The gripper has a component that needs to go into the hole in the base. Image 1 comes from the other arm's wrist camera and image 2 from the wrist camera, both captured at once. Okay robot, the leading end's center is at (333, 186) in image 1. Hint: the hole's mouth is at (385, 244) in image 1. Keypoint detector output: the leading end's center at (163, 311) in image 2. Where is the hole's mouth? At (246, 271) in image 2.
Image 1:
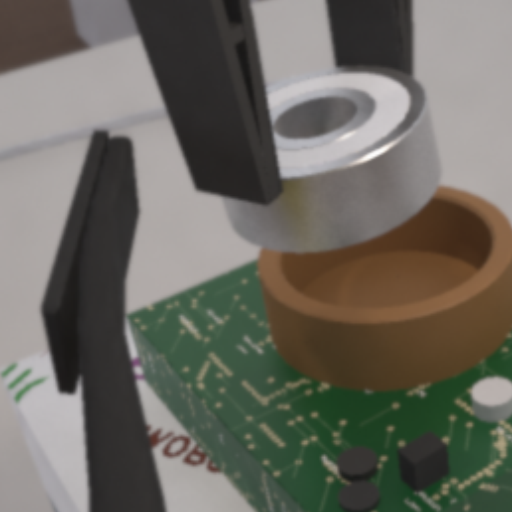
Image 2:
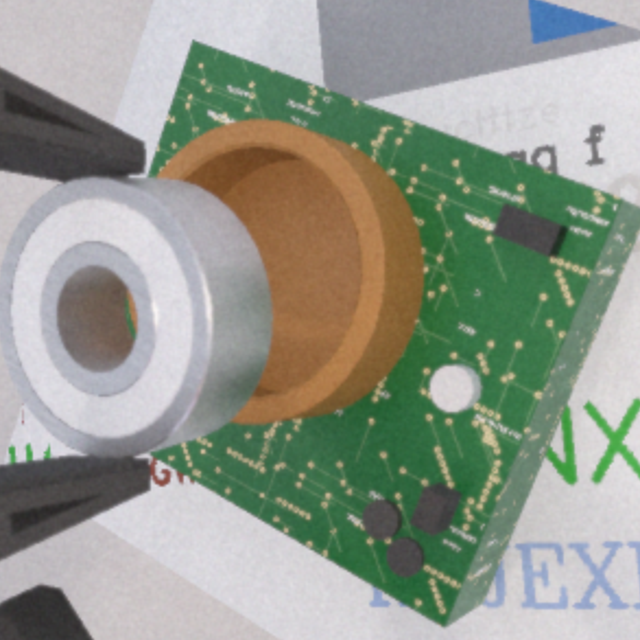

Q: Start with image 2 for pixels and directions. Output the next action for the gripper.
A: Swing the component's back end 5.8° up in the image and 2.5° towards the camera, pivoting on its leading end. Move the component 0.0070 m up in the image and 0.0047 m towards the camera. Then slide it straight in.

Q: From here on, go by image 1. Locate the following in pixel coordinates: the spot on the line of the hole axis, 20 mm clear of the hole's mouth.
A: (373, 150)

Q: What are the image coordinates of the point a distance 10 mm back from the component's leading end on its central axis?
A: (321, 139)

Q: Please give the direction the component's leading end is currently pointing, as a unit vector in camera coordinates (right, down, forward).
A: [0.25, 0.90, 0.37]

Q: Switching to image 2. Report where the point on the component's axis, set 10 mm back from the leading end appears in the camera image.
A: (118, 316)

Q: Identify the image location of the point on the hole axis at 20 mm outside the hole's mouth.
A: (172, 264)

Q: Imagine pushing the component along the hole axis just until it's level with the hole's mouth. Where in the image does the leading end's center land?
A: (219, 313)

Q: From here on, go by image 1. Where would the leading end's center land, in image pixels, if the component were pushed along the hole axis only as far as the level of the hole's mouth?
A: (343, 256)

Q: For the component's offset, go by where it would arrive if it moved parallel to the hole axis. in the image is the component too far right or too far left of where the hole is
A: too far left
